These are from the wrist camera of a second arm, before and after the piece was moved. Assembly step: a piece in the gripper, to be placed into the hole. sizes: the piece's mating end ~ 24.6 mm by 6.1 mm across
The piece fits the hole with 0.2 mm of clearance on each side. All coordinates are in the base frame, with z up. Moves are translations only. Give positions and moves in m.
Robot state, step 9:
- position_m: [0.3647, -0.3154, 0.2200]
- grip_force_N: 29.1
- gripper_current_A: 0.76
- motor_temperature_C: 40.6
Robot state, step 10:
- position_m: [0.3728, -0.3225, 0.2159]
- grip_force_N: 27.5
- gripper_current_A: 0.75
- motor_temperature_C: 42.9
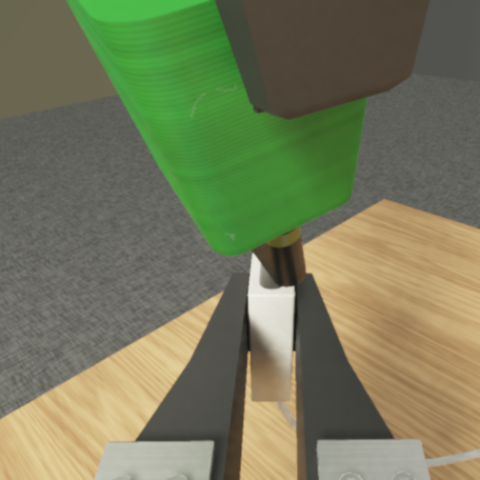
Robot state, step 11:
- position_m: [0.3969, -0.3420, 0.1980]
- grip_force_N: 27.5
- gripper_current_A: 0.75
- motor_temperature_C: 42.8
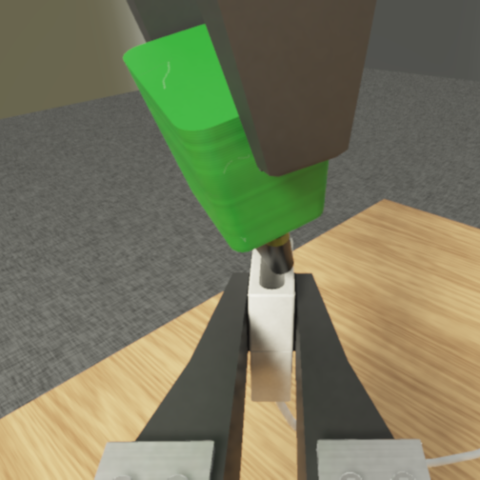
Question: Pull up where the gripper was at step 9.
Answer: [0.3647, -0.3154, 0.2200]
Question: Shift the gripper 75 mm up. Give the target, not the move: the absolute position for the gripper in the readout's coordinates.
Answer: [0.3969, -0.3420, 0.2730]
